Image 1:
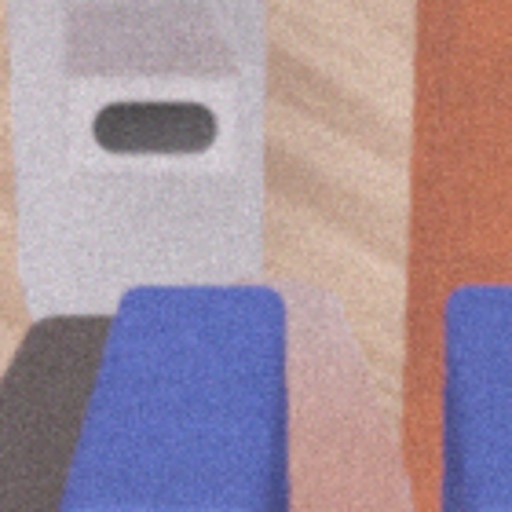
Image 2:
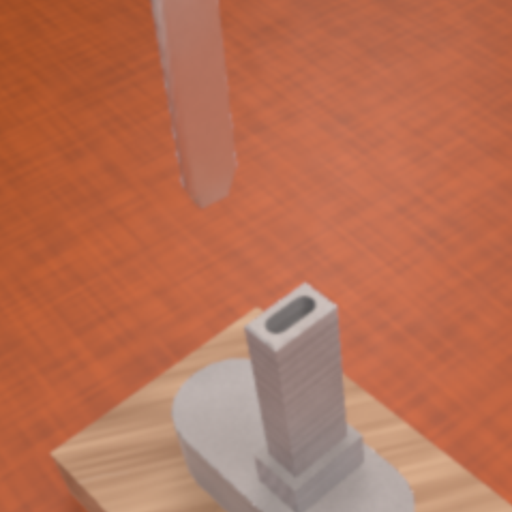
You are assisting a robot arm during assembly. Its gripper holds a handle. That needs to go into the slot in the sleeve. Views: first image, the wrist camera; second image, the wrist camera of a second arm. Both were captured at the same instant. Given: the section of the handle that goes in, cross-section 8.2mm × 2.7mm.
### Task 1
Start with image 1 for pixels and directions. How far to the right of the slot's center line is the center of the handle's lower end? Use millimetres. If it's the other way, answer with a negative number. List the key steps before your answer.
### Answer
Leading end at [273, 289], slot at [155, 128]
Gap along the axis ≈ 24.8 mm
Pushed straight in, it lands at [240, 198]
Its miss has a component of 82.6 px to the right
Scale that way ≈ 13.08 px/mm
Offset = 82.6 / 13.08 = 6.3 mm
Final answer: 6.3
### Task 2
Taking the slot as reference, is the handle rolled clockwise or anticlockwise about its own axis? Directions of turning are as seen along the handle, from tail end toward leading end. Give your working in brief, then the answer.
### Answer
Across its leading end, its midline runs from [236, 285] to [310, 292]
Matched to the slot, that would run from [236, 289] to [310, 289]
So it's rolled about 6° clockwise
Final answer: clockwise
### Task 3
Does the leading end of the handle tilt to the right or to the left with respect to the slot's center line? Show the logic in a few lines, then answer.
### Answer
Leading end at [273, 289]
30 mm back along its center line: [314, 433]
If it were straight, that would be at [332, 450]
The difference has a component of 18.0 px to the left
At about 18.91 px/mm, that's 18.0 / 18.91 = 1.0 mm
Its tail end leans asin(1.0 / 30) = 2° that way, so its leading end points to the right
Final answer: right
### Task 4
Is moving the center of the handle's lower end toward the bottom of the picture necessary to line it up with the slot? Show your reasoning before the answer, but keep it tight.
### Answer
Leading end at [273, 289], slot at [155, 128]
Gap along the axis ≈ 24.8 mm
Pushed straight in, it lands at [240, 198]
Its miss has a component of 73.3 px toward the bottom of the picture
Scale that way ≈ 12.97 px/mm
Offset = 73.3 / 12.97 = 5.7 mm
Final answer: no
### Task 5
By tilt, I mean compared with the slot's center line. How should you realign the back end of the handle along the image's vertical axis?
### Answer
Tilt it down
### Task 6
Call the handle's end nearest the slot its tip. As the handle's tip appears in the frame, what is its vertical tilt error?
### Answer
Tip tilted down
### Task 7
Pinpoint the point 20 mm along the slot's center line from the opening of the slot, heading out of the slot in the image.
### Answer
[170, 191]
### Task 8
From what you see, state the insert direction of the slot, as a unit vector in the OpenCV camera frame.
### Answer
[-0.14, -0.40, 0.91]
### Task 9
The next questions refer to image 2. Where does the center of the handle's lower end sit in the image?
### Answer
[212, 198]
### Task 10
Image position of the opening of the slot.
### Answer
[290, 314]
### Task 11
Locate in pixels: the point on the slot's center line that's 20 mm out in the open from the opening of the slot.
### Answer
[277, 219]
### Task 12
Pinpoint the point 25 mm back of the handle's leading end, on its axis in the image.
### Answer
[190, 36]
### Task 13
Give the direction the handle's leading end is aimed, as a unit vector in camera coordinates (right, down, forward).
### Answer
[0.00, 0.63, 0.78]
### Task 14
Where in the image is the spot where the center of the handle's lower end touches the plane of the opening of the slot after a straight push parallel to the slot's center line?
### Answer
[236, 318]
